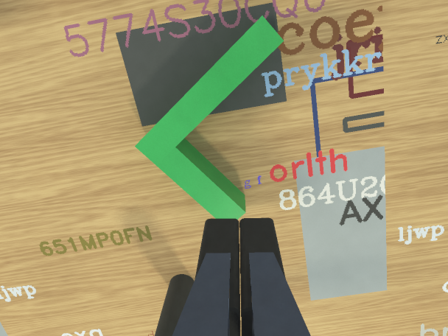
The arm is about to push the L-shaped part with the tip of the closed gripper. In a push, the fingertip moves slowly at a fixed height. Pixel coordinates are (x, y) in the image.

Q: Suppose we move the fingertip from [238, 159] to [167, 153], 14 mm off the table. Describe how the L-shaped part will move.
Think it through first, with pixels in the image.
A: In the image, it goes mostly left.
The center of mass is at [205, 128].
The push's line passes below the center of mass.
Pushing left, below the center of mass, turns it clockwise.
Answer: It slides, and turns clockwise by about 30° (seen from above).
